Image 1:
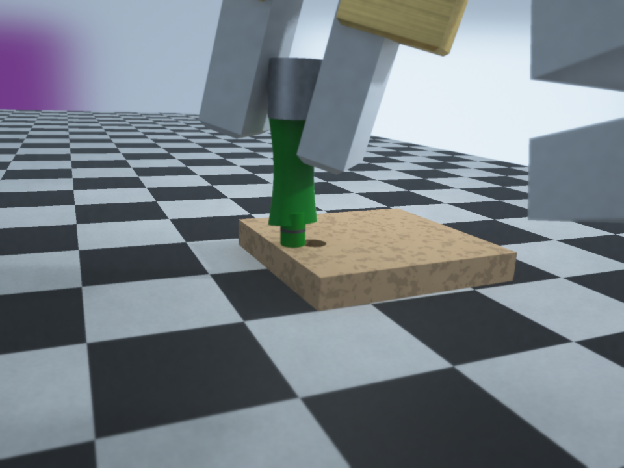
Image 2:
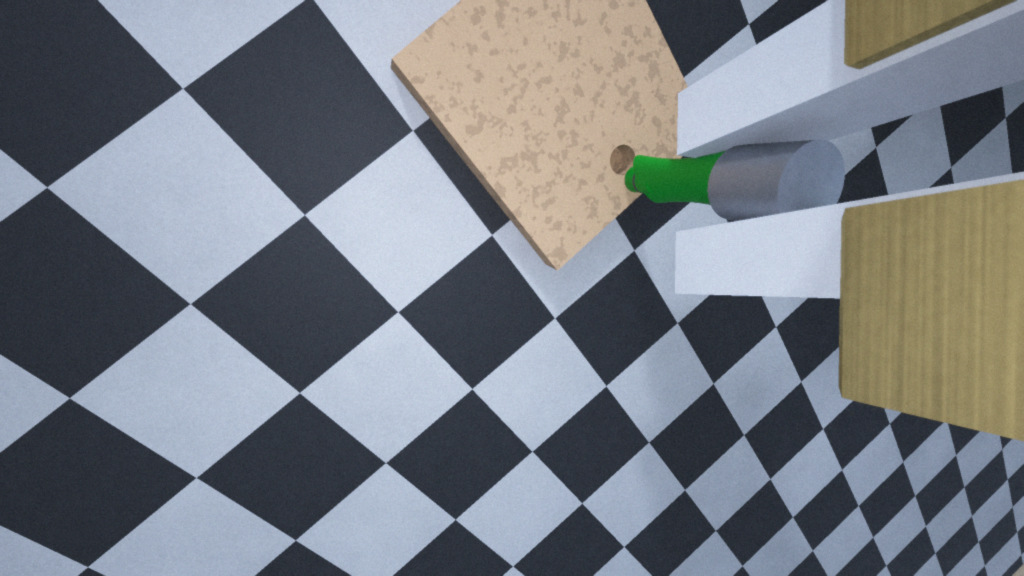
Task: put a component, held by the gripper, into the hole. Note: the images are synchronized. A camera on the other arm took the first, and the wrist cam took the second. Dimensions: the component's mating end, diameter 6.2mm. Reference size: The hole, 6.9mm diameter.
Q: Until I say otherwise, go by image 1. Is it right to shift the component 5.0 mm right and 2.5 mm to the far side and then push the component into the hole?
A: Yes. It's already straight, so go ahead.
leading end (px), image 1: [292, 244]
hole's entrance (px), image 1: [312, 243]
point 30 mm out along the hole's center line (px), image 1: [318, 121]
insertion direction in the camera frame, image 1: [-0.04, 0.96, 0.26]
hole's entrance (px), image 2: [622, 160]
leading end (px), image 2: [635, 178]
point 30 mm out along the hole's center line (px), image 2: [722, 153]
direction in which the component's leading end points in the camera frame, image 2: [-0.31, -0.27, 0.91]
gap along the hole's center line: 0.2 mm
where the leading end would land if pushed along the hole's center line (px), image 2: [634, 178]
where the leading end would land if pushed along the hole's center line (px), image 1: [292, 245]
